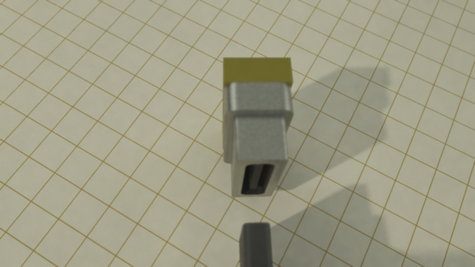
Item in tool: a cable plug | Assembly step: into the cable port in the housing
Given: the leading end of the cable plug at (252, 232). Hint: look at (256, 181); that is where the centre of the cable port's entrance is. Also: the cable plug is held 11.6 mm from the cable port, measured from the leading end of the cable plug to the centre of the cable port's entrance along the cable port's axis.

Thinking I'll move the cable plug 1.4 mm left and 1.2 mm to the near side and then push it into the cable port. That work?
Not yet. That move goes the wrong way. Shift the cable plug 1.4 mm right and 1.2 mm to the near side. Then guide it straight in.
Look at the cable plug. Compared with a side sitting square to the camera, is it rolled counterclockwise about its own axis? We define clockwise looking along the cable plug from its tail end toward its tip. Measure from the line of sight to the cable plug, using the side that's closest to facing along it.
no
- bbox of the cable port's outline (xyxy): [240, 163, 274, 194]
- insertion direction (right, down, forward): [-0.03, -0.91, 0.41]
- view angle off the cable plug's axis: 81 degrees
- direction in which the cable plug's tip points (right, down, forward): [-0.03, -0.91, 0.41]
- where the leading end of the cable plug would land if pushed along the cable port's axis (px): (250, 182)
